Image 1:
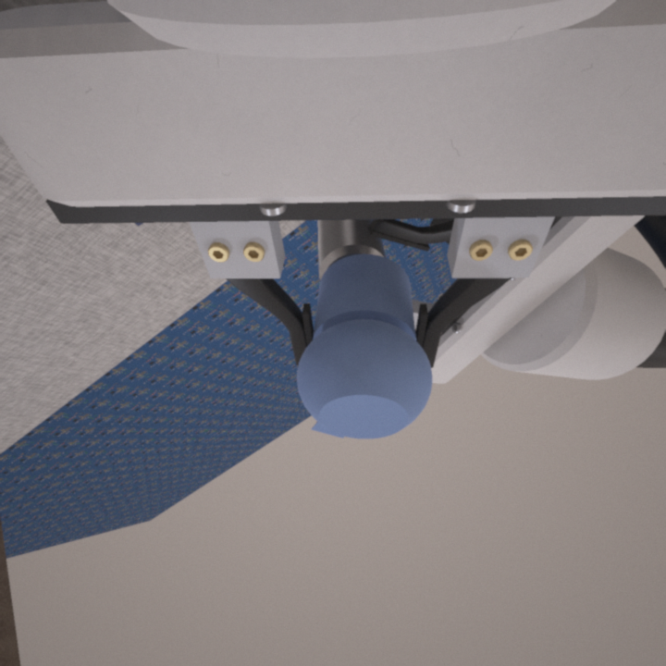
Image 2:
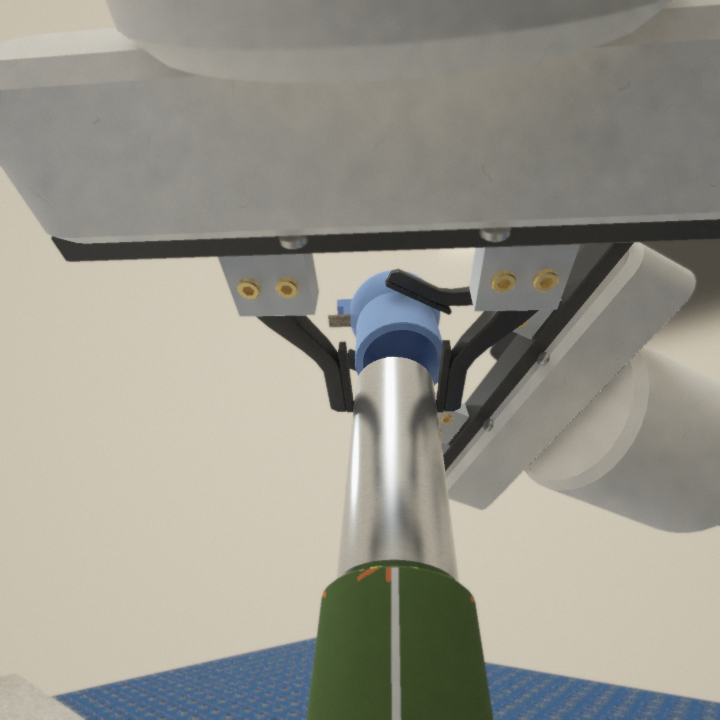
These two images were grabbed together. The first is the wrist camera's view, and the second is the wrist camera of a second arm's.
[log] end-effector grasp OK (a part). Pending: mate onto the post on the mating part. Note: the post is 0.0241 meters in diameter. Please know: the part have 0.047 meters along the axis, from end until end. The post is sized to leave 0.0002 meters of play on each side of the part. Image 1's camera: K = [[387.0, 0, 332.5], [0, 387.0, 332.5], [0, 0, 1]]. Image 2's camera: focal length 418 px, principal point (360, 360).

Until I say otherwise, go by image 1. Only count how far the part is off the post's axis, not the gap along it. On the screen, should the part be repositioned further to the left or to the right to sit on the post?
It should be repositioned further to the left.

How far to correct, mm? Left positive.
3.0 mm

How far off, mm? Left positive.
-3.0 mm

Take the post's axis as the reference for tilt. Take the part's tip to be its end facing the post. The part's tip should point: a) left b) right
a

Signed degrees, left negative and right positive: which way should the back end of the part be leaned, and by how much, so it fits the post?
+6°

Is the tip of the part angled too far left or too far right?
Too far right
